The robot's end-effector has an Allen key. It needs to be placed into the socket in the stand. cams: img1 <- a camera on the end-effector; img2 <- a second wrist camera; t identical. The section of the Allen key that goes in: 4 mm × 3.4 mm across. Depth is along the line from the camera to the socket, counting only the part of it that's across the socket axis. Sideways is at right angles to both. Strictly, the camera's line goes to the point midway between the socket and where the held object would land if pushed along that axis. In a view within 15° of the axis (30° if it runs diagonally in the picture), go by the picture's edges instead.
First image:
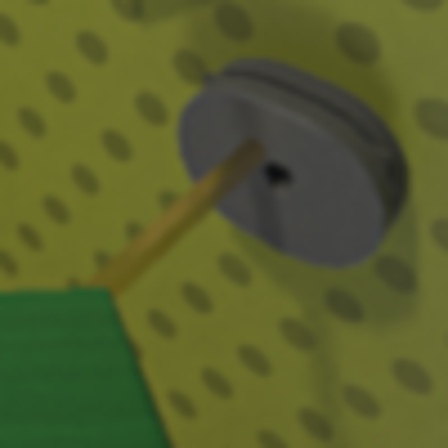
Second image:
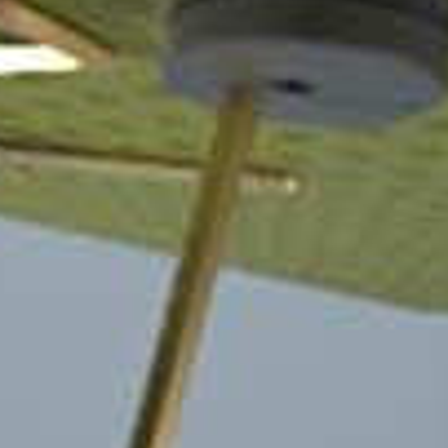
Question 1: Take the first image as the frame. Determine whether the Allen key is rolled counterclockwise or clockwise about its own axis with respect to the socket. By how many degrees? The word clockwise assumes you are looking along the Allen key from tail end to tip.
Hard to tell from this view: probably between 15 degrees clockwise and 18 degrees counterclockwise. I'd look again from closer, or from another side.
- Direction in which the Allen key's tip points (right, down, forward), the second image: [0.28, -0.94, 0.19]
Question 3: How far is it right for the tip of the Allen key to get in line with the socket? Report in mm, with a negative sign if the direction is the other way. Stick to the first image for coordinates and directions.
4
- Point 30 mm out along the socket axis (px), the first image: [146, 336]
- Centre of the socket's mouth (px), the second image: [289, 86]
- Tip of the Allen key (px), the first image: [255, 149]
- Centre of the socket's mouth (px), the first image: [277, 177]
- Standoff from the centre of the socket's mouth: 0 mm
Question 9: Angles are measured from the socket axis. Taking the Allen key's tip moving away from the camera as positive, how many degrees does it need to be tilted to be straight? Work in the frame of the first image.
-6°
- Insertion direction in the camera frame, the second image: [0.15, -0.97, 0.20]
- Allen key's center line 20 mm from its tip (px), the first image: [167, 229]
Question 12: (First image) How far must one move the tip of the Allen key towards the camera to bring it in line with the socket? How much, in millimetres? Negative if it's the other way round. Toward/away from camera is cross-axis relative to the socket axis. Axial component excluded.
-2
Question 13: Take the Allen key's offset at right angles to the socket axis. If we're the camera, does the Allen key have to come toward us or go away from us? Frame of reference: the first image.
away from us
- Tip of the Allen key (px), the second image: [244, 91]
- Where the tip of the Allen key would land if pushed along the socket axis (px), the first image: [256, 148]
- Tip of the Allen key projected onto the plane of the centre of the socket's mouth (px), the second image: [245, 87]
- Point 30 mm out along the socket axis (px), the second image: [244, 437]
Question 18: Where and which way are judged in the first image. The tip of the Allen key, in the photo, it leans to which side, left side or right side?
right
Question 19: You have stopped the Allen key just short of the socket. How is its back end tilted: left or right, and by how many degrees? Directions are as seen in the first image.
Left, 4°
